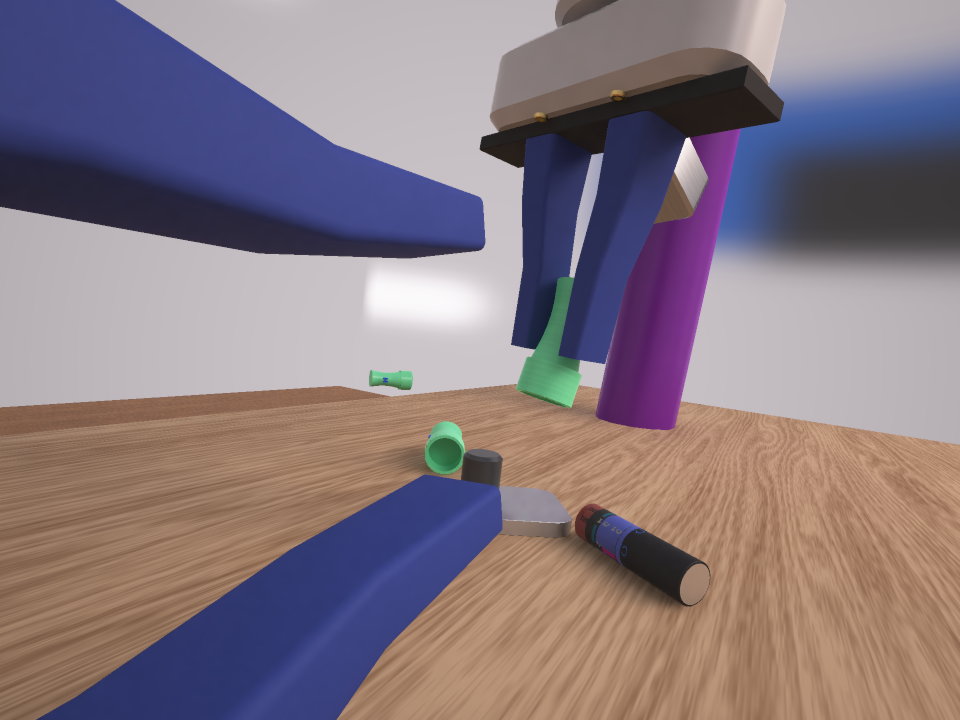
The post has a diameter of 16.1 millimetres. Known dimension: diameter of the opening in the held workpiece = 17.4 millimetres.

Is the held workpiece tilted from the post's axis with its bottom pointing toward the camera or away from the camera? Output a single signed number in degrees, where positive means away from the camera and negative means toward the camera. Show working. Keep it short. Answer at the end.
If it were straight, the held workpiece would be seen about 83° from end-on
It's seen about 93° from end-on
Its upper end leans 93 - 83 = 10° away from the camera, so its bottom points toward the camera
Final answer: -10
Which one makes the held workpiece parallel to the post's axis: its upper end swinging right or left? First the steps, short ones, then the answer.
Bottom at (542, 398)
10 mm back along its center line: (551, 372)
If it were straight, that would be at (546, 371)
The difference has a component of 6.2 px right
At about 2.81 px/mm, that's 6.2 / 2.81 = 2.2 mm
Its upper end leans asin(2.2 / 10) = 13° that way, so its bottom points left
Final answer: Left
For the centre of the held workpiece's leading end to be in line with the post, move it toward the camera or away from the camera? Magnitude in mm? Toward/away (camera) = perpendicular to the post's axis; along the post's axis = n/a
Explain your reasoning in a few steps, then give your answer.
Bottom at (542, 398), post at (483, 453)
Gap along the axis ≈ 27.4 mm
Pushed straight on, it lands at (534, 473)
Its miss has a component of 14.0 px toward the camera
Scale that way ≈ 0.67 px/mm
Offset = 14.0 / 0.67 = 20.9 mm
Final answer: 20.9 mm away
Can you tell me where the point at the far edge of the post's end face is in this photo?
(484, 449)
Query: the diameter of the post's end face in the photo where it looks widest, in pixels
32
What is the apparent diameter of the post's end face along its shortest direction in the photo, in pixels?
8
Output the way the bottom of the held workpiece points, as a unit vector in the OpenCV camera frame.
[-0.34, 0.94, -0.09]
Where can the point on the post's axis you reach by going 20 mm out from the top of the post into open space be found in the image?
(488, 404)
